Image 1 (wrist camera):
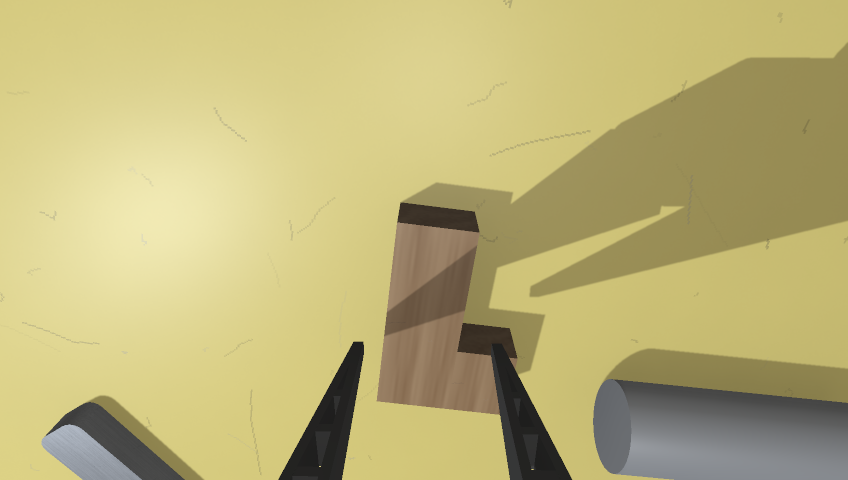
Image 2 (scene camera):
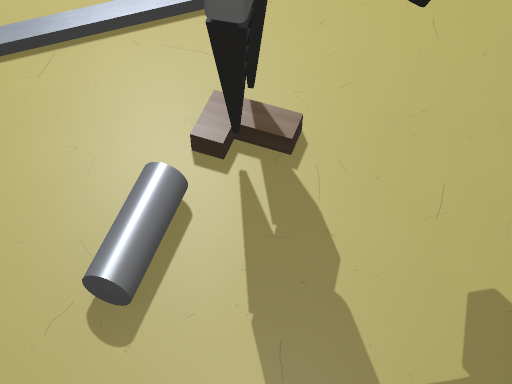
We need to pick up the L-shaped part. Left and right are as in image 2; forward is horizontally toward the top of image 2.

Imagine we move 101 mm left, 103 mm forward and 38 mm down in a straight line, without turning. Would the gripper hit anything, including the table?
Yes.
